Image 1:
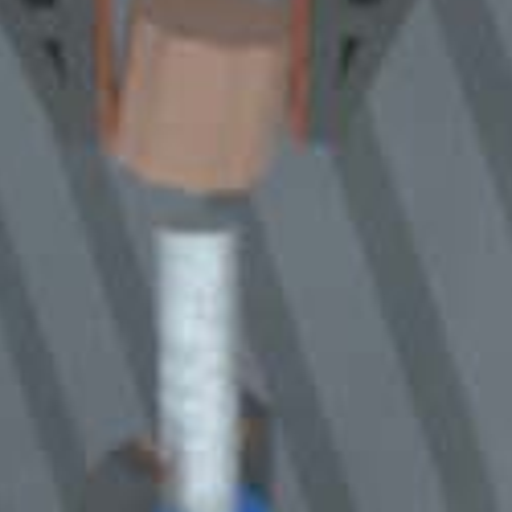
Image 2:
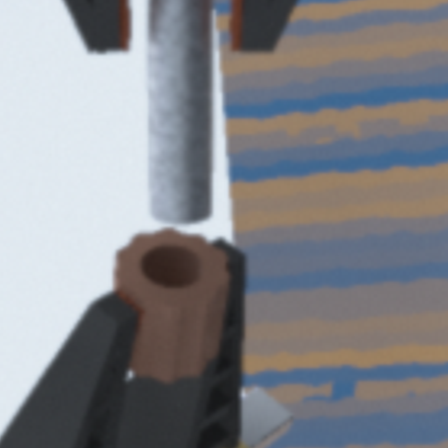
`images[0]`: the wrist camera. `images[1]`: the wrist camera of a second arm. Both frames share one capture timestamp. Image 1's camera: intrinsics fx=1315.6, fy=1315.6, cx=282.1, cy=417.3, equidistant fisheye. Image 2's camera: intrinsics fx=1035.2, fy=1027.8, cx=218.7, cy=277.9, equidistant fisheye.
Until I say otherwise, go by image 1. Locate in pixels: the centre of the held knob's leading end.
(189, 150)

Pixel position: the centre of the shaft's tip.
(197, 223)

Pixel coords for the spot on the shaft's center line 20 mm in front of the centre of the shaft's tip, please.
(196, 36)

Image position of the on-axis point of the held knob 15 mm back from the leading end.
(214, 19)

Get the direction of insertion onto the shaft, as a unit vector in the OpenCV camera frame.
[-0.01, 0.90, 0.43]

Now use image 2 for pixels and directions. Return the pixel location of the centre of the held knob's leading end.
(171, 265)

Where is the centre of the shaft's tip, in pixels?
(181, 212)

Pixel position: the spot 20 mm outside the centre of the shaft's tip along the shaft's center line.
(182, 337)

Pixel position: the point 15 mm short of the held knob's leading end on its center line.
(164, 337)

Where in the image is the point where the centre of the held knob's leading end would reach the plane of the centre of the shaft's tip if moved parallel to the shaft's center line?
(171, 212)

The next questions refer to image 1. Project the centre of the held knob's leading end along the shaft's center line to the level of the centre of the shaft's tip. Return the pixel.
(190, 226)

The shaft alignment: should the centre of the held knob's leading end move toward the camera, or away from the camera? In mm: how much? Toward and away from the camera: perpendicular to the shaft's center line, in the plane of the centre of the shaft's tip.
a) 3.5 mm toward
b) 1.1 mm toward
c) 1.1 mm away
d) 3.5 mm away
c

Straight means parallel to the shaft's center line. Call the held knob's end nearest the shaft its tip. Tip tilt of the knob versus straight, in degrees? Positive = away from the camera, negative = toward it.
+16°

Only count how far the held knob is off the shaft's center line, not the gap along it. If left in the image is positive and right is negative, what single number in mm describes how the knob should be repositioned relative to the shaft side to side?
-0.8 mm

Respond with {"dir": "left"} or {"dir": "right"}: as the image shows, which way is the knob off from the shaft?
{"dir": "left"}

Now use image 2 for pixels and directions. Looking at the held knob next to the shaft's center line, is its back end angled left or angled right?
Left

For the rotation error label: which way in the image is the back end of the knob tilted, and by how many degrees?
Left, 5°
